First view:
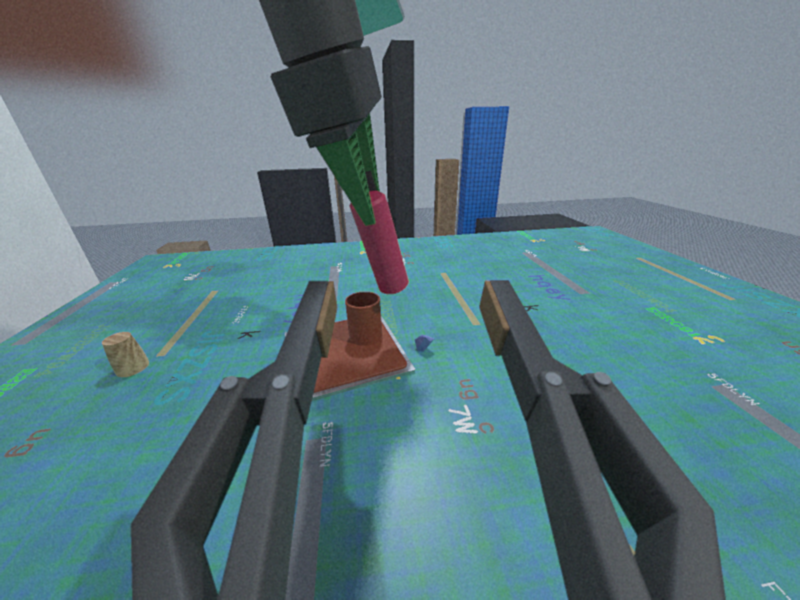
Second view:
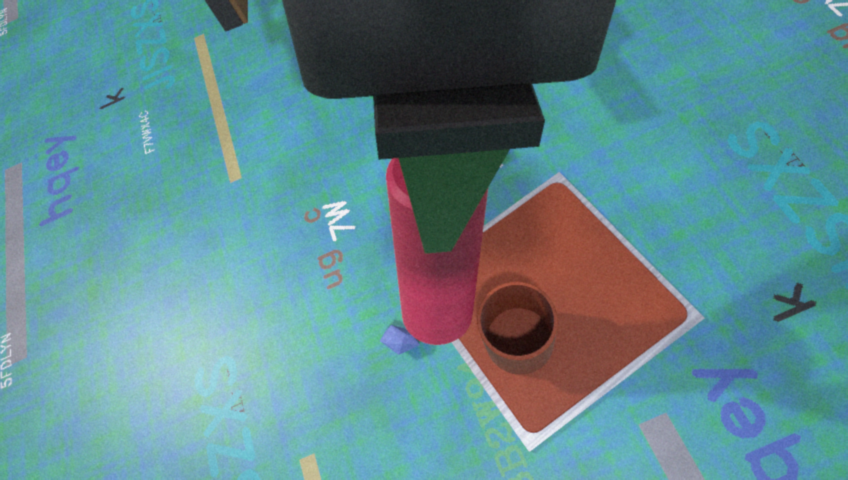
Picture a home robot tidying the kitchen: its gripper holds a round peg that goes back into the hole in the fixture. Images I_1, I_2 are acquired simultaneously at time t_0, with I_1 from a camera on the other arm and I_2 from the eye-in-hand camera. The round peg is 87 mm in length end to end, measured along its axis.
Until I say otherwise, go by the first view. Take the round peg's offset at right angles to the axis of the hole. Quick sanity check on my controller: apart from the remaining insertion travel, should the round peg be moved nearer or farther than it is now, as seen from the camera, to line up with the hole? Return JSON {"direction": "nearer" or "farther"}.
{"direction": "farther"}
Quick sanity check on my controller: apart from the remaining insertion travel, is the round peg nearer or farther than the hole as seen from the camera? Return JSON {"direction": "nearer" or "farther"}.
{"direction": "nearer"}
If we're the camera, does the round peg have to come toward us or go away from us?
away from us
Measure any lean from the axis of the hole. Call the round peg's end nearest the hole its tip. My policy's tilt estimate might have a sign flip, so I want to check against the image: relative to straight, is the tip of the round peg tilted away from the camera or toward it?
The tip is tilted away from the camera.
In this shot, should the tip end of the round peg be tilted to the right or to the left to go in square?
It should be tilted to the left.
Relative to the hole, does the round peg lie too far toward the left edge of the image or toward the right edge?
It lies too far toward the right edge.
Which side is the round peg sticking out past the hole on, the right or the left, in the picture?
right
